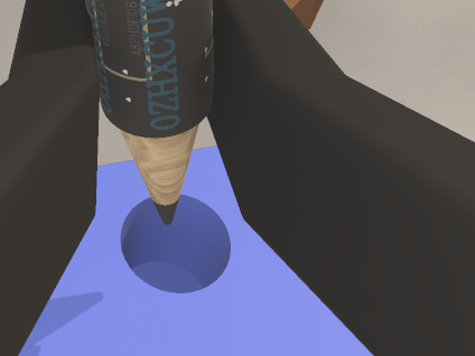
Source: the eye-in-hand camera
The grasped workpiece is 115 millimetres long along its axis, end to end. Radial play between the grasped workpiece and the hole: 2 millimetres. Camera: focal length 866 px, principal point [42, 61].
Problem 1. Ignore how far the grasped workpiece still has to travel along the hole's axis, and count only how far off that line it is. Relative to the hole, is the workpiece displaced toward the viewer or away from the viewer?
Toward the viewer
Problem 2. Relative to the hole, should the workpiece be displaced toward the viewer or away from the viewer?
Away from the viewer
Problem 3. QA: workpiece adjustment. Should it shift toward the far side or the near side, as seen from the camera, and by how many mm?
Far side, 4 mm
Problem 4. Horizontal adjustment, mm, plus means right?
2 mm
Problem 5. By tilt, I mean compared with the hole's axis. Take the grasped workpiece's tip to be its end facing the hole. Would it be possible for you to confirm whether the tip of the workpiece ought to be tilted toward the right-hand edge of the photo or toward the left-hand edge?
It ought to be tilted toward the left-hand edge.
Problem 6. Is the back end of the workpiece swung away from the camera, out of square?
Yes
